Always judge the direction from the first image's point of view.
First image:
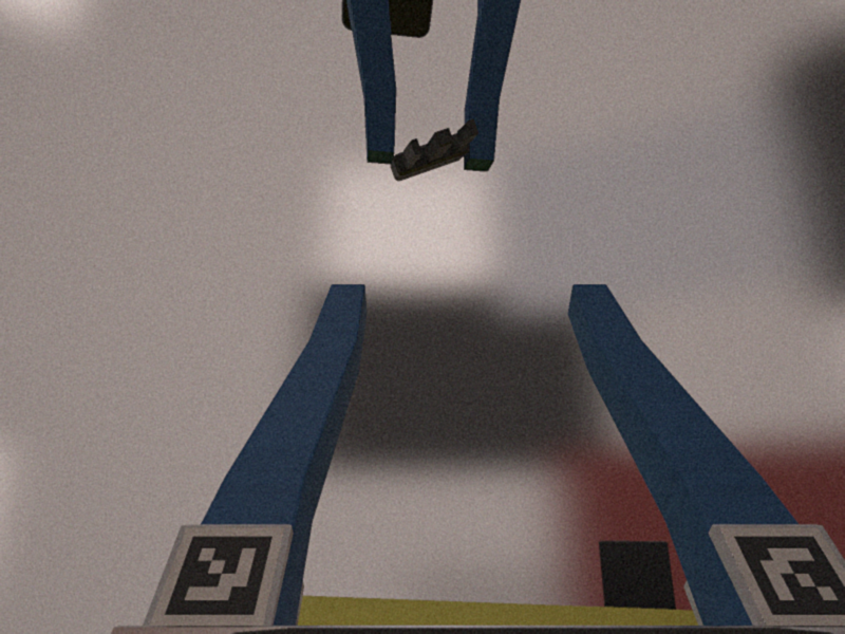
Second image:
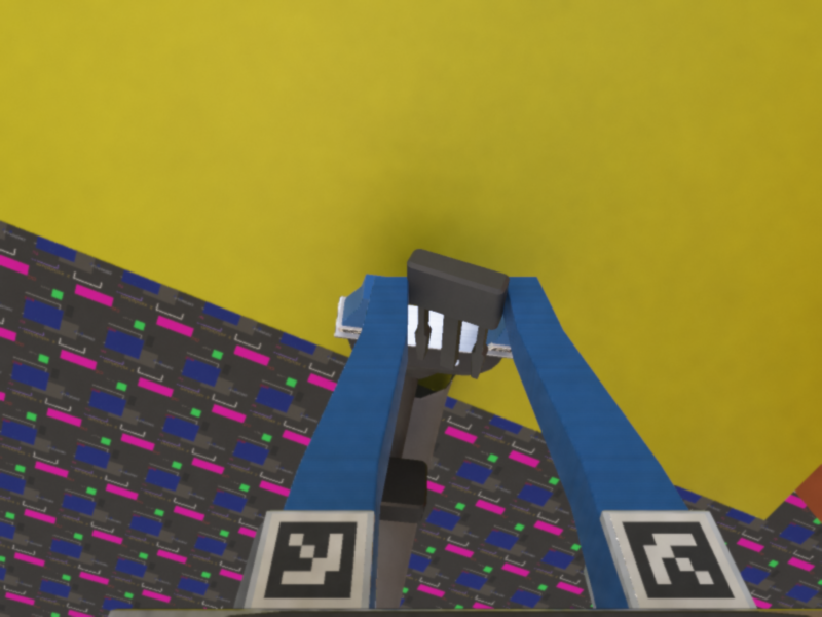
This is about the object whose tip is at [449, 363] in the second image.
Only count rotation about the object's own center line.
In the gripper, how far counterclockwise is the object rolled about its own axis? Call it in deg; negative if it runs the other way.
23
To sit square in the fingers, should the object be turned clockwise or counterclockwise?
clockwise
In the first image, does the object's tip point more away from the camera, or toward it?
toward
